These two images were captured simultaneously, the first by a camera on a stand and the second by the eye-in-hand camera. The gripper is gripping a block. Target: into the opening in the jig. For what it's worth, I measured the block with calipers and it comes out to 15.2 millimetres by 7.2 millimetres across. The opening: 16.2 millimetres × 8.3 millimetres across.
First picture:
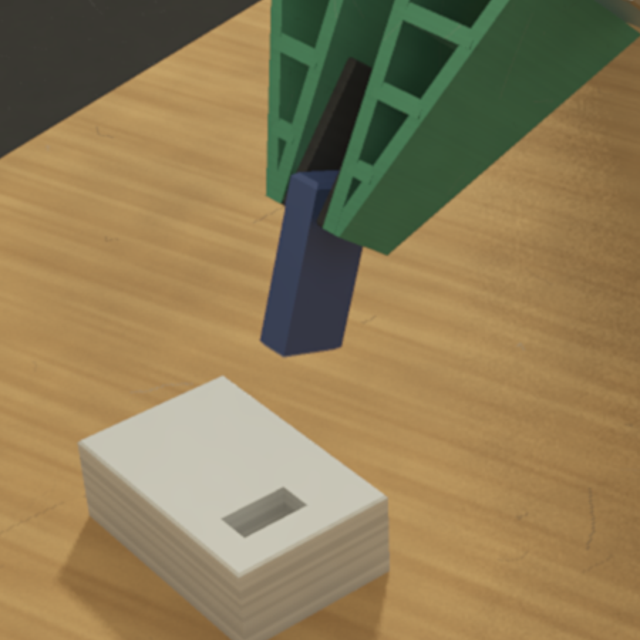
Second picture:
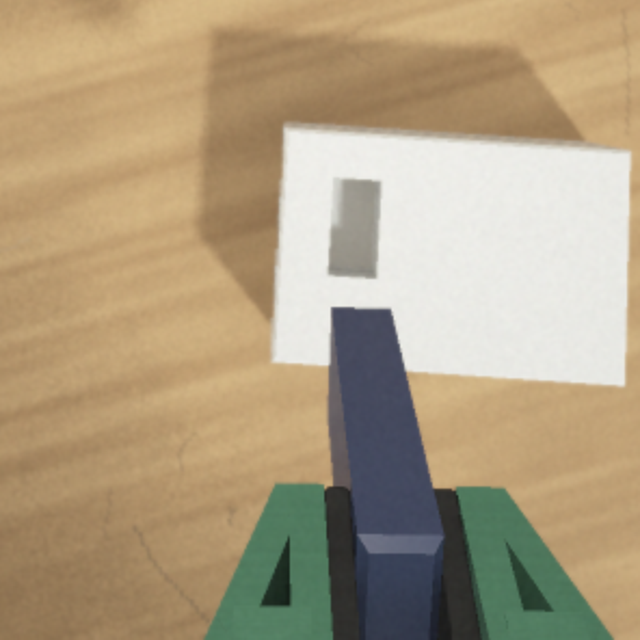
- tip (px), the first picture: (300, 348)
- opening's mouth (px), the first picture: (264, 511)
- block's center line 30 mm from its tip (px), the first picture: (329, 201)
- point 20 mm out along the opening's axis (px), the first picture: (258, 434)
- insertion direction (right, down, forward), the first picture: [-0.03, 0.77, 0.64]
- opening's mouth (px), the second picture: (354, 228)
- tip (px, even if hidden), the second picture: (358, 358)
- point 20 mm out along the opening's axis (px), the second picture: (368, 252)
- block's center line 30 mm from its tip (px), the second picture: (390, 568)
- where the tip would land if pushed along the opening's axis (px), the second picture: (335, 285)
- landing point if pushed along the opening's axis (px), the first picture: (309, 499)

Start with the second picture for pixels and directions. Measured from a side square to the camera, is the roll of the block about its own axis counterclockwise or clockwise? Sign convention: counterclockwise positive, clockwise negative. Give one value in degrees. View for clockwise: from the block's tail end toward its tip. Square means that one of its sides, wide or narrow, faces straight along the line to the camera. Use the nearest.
-10

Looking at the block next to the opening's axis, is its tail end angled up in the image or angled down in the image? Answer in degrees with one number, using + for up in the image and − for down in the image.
-18

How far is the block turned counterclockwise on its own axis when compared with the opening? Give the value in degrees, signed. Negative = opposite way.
3

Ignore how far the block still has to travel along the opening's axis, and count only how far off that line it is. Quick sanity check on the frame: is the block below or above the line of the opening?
Below

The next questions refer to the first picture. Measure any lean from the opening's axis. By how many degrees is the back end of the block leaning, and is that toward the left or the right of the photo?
14°, toward the right.

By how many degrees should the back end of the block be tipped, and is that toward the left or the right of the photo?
14°, toward the left.

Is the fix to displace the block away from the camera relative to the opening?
No

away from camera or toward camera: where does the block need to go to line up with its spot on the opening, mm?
toward camera, 3 mm
